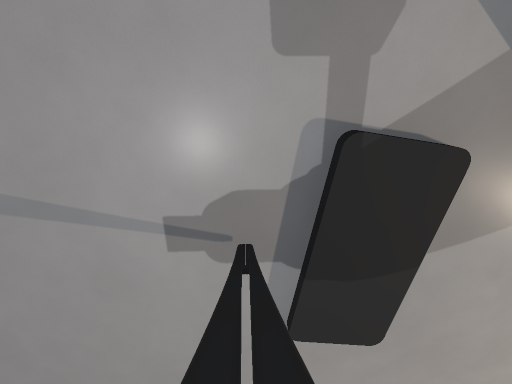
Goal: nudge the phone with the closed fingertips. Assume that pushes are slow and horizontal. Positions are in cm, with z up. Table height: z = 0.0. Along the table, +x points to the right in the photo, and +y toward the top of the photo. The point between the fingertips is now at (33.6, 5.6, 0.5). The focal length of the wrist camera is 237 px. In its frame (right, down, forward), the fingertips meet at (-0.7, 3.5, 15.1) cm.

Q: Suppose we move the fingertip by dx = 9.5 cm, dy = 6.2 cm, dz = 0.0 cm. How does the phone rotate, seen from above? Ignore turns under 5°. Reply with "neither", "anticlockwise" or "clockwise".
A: clockwise
